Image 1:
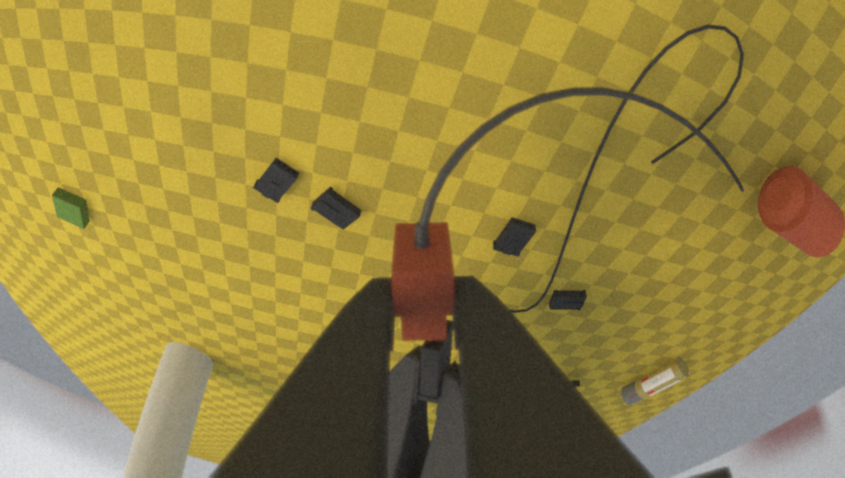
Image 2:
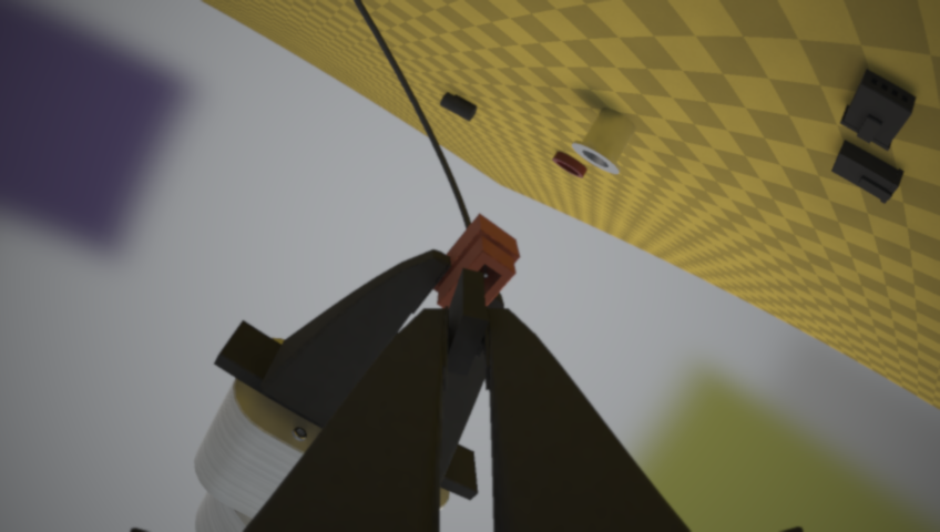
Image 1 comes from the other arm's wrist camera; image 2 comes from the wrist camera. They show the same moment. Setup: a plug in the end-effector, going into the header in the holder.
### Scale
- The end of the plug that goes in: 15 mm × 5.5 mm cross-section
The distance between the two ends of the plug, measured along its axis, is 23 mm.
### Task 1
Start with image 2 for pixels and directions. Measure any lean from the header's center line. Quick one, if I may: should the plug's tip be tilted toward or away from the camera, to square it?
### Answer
Away
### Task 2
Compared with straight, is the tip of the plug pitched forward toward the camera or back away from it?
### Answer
The tip is pitched forward toward the camera.
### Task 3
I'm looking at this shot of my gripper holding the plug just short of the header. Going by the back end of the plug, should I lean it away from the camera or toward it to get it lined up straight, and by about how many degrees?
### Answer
Toward the camera, 3°
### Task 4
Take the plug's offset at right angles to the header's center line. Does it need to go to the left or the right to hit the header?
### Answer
right
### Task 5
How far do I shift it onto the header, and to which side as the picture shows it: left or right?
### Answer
3 mm to the right
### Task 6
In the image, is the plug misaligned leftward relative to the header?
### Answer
Yes
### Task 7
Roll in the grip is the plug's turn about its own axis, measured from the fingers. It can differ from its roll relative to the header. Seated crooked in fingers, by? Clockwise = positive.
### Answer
+17°
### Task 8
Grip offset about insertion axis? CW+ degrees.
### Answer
+17°
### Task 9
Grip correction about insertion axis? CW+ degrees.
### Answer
-17°
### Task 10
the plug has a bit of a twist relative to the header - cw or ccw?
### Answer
ccw
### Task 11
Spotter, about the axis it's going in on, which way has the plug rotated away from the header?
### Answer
Counterclockwise
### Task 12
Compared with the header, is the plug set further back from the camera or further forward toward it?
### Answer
Further forward
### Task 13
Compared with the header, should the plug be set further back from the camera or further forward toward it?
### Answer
Further back
